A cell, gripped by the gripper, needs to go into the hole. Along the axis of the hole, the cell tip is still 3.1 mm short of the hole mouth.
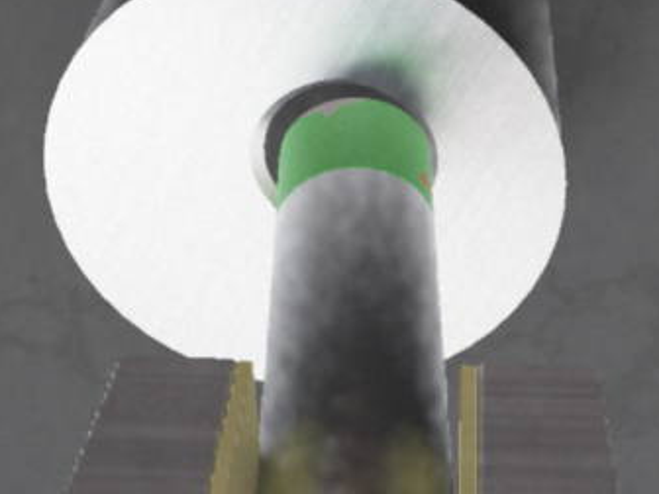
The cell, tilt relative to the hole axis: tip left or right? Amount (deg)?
left, 5 deg
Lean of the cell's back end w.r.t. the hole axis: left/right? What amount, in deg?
right, 5 deg
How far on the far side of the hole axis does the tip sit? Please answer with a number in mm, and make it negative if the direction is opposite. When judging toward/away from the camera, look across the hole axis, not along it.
-3
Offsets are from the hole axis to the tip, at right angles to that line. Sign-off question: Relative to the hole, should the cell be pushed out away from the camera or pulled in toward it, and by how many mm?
Out away from the camera, 3 mm
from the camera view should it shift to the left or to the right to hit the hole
to the left
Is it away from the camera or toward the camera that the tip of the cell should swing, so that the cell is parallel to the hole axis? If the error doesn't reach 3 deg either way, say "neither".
away
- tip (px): (355, 155)
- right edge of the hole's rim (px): (425, 171)
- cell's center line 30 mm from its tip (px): (354, 399)
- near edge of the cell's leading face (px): (364, 95)
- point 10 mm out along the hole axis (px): (335, 220)
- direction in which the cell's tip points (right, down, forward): [-0.04, -0.55, 0.83]
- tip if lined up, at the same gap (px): (341, 178)
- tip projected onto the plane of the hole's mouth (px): (357, 137)
